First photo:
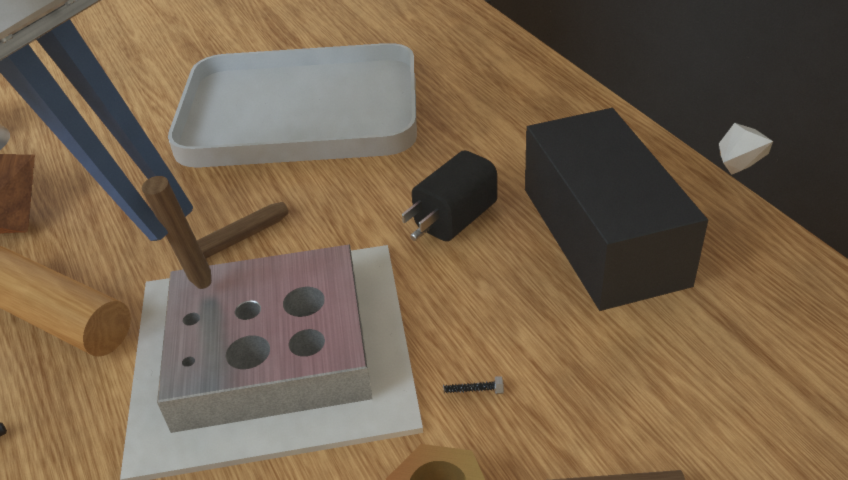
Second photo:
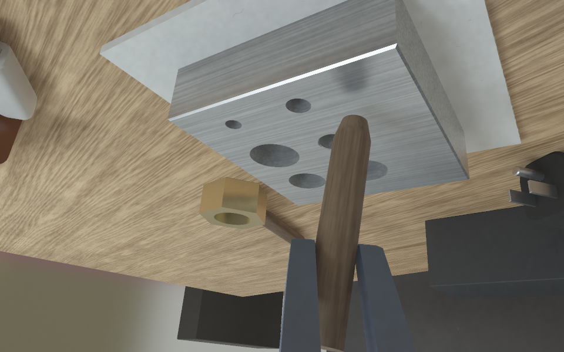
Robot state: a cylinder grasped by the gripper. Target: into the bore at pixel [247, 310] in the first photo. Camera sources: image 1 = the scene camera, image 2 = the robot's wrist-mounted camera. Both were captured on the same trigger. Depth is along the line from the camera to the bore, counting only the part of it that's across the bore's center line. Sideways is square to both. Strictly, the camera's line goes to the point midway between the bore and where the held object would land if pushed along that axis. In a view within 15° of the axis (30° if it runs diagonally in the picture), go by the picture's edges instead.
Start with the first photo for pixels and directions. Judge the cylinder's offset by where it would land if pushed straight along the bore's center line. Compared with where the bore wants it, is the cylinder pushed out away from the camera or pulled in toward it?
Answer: Pushed out
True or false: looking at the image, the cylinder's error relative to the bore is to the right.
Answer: False
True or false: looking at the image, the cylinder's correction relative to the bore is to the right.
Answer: True
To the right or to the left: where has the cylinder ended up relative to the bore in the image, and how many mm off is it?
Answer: To the left, 16.4 mm
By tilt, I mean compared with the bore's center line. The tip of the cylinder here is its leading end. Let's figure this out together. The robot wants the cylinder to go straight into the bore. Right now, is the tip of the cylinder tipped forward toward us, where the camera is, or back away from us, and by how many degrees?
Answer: Back away from us, 4.7 degrees.
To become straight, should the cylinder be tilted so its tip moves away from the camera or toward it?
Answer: It should be tilted so its tip moves toward the camera.
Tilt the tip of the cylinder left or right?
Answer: Left
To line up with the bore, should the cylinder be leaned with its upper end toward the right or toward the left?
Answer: Its upper end should be leaned toward the right.
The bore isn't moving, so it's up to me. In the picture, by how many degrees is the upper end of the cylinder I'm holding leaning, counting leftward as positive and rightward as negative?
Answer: 5.3°
